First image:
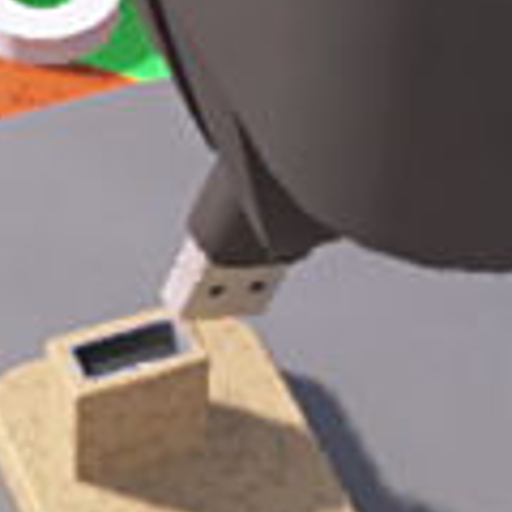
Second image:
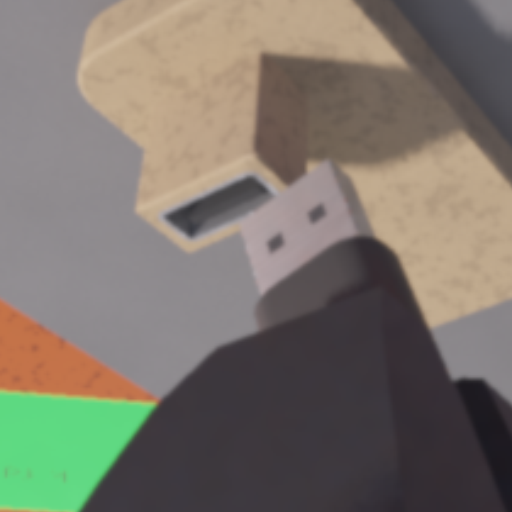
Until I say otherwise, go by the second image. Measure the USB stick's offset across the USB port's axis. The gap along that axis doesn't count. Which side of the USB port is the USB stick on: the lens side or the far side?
the lens side
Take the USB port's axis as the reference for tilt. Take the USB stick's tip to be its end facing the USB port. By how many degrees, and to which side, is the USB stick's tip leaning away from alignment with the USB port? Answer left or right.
16 degrees, left
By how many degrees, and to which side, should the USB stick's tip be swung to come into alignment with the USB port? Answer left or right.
16 degrees, right
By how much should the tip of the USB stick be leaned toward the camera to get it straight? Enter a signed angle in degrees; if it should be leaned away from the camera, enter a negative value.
6°
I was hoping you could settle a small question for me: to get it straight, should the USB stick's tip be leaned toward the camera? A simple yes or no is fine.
Yes
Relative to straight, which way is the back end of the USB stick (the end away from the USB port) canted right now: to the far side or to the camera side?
Camera side
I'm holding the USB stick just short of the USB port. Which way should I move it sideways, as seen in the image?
Left.
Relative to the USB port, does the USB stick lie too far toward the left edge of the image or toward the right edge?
It lies too far toward the right edge.
